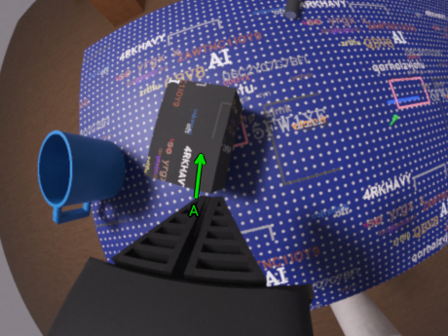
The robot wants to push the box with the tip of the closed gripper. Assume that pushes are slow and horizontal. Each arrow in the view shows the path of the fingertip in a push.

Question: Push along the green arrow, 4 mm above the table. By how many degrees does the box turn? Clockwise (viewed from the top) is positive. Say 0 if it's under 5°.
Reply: 0
